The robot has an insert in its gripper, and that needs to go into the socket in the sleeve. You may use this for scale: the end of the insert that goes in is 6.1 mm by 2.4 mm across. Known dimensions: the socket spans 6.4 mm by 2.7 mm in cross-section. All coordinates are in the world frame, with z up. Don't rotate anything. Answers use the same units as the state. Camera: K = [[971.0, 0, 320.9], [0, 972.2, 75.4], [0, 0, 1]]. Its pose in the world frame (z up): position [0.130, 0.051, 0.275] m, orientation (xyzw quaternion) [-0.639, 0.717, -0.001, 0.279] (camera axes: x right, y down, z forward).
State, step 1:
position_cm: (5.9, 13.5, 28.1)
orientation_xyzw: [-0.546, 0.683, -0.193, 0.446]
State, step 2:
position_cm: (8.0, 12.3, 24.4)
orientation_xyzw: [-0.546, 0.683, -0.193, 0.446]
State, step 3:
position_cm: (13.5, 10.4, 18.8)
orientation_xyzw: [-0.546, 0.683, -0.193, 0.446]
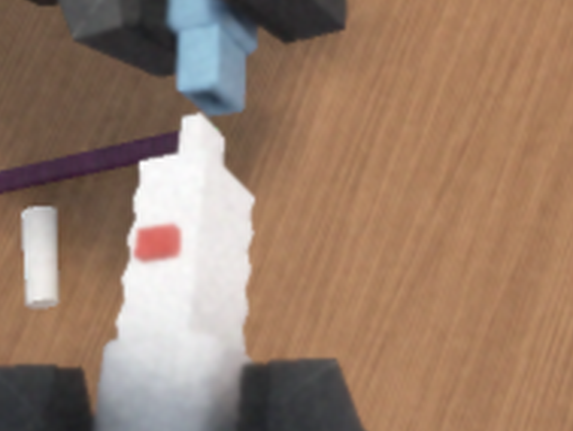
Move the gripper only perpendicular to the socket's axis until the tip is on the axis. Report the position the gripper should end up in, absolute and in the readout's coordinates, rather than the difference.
(13.5, 10.4, 18.6)
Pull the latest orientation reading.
[-0.546, 0.683, -0.193, 0.446]
